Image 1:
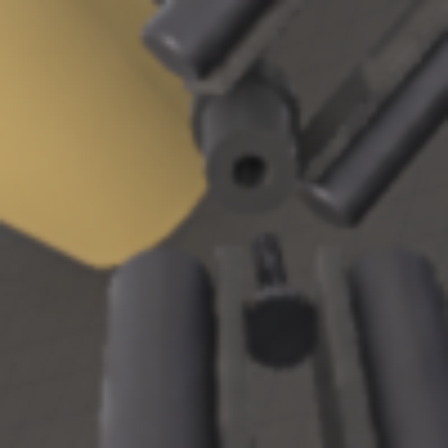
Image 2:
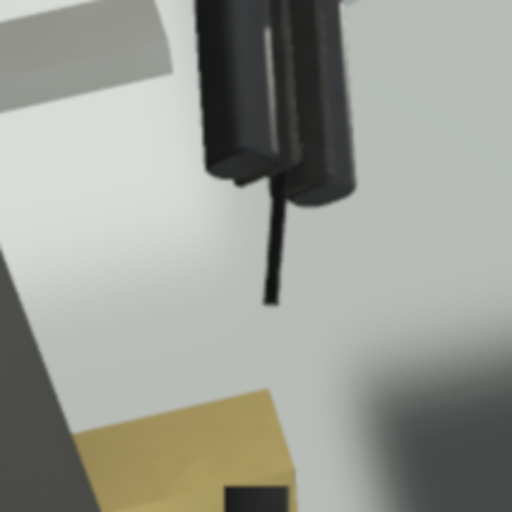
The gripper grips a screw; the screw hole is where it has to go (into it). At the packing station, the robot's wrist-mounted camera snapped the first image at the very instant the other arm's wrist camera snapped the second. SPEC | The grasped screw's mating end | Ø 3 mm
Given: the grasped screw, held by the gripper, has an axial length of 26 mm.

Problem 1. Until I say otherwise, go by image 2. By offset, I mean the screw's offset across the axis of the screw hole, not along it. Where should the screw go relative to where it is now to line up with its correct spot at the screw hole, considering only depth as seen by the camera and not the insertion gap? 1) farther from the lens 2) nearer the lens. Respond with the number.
1
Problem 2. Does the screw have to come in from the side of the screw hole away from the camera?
No
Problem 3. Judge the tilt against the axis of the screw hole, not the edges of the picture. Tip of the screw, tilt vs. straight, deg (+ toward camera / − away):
-4°
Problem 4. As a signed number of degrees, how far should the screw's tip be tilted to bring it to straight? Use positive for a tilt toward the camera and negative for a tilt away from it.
+4°
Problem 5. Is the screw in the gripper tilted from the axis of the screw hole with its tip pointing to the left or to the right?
left
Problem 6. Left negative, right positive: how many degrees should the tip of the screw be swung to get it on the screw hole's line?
5°
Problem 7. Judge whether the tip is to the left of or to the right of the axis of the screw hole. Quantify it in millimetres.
right, 2.3 mm
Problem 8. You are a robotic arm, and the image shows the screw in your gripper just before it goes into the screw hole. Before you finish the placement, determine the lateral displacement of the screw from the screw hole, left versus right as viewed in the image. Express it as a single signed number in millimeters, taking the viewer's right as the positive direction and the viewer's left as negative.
+2.3 mm
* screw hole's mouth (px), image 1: (251, 172)
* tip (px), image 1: (265, 246)
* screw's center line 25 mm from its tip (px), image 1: (279, 330)
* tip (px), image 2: (270, 305)
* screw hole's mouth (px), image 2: (256, 486)
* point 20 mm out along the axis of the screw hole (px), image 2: (256, 366)
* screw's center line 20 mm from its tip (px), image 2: (280, 181)
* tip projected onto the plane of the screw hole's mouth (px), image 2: (270, 486)
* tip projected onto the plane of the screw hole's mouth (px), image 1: (253, 146)
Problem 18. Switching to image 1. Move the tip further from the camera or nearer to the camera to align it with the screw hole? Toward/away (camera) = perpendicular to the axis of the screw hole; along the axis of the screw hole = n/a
further
